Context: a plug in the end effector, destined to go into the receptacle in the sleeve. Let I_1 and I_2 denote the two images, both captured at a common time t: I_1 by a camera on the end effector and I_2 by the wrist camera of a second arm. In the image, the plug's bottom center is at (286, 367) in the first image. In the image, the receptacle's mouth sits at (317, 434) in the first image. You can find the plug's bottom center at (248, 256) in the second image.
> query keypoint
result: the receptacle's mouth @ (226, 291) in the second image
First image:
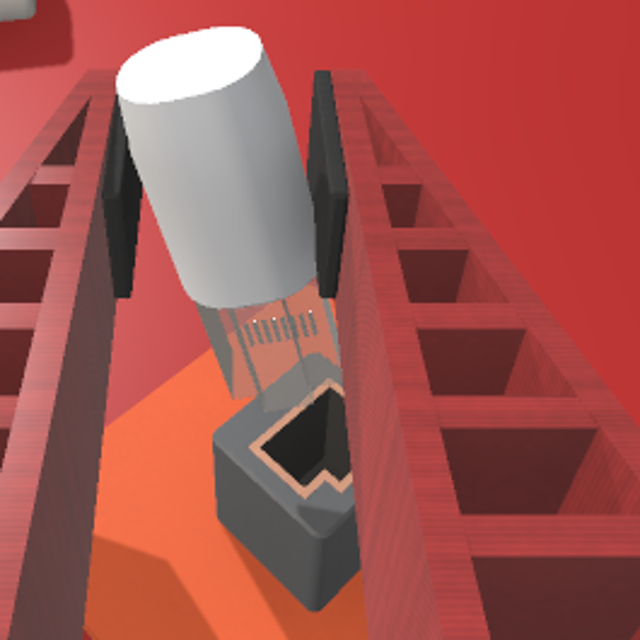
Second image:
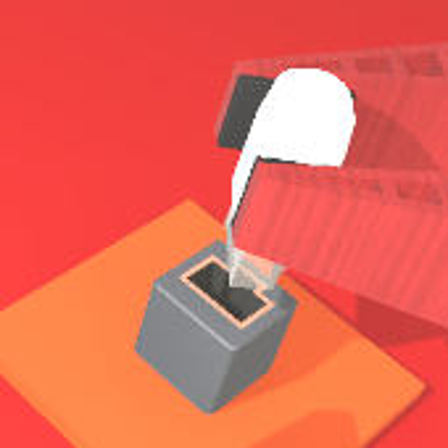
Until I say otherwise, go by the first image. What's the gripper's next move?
Swing the plug's tail end 14 deg to the right, pivoting on its bottom. Twist it 43 deg anticlockwise, as seen from its tail end. Shift the plug 3.8 mm to the right. Then slide it straight in.
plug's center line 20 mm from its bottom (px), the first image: (240, 225)
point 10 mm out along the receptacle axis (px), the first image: (322, 380)
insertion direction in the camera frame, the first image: [0.02, 0.77, 0.63]
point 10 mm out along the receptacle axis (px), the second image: (242, 248)
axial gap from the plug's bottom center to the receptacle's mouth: 12.2 mm
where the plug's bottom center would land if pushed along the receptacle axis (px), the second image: (228, 308)
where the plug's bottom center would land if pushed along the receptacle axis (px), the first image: (284, 434)

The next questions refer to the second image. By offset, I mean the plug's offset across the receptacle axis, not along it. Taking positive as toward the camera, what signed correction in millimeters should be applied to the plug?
-3.6 mm

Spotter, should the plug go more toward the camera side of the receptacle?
No
